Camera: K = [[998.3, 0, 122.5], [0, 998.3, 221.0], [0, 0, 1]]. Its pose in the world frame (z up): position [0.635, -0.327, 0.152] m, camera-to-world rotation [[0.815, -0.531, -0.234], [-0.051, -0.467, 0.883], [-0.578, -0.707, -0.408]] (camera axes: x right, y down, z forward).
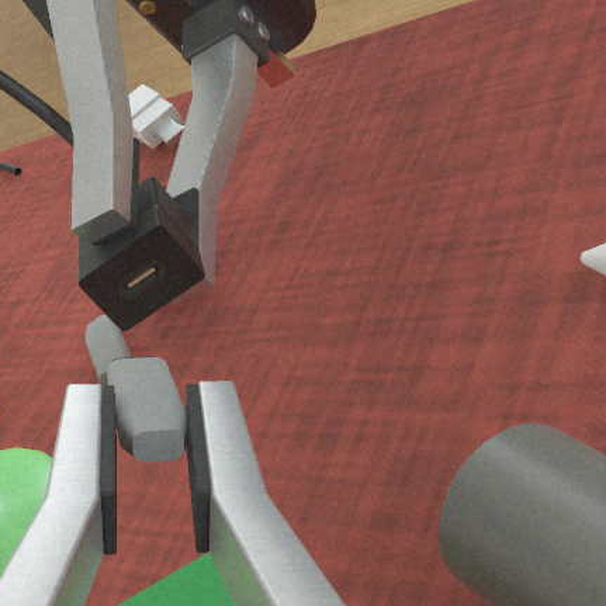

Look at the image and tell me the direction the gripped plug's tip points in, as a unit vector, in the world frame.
[-0.20, 0.95, -0.22]

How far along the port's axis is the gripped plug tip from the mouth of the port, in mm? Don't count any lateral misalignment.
23.0 mm

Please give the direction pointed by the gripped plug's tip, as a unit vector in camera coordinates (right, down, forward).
[-0.09, -0.18, 0.98]

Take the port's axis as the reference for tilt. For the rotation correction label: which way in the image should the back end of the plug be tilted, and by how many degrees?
Left, 4.0°

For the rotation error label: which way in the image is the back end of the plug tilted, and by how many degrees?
Right, 4.0°

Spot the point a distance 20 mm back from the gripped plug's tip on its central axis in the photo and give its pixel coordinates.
(145, 401)

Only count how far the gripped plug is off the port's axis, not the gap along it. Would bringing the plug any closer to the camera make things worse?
No

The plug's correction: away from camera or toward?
Toward the camera.

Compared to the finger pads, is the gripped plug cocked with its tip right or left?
Left

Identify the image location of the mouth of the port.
(141, 279)

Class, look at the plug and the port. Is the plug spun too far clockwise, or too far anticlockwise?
clockwise

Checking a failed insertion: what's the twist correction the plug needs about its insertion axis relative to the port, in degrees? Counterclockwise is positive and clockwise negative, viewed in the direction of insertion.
36.9°

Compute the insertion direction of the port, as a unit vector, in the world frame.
[0.00, 1.00, -0.01]

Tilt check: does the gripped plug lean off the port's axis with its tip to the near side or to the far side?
Far side

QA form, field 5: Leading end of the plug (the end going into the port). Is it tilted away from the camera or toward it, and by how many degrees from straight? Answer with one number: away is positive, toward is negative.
16.5°

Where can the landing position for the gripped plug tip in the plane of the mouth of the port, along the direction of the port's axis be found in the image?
(127, 297)

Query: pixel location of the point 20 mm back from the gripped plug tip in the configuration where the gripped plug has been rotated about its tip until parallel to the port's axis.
(140, 432)

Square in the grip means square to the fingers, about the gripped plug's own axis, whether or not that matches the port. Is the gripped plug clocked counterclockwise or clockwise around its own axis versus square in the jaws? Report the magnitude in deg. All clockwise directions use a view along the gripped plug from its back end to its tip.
Counterclockwise, 0.7°

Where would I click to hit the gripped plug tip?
(133, 362)

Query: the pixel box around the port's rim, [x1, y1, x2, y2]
[122, 265, 160, 294]

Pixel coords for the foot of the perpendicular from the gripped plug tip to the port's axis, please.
(149, 343)

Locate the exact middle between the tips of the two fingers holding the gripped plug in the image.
(150, 412)

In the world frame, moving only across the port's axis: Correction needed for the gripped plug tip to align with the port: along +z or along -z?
+z
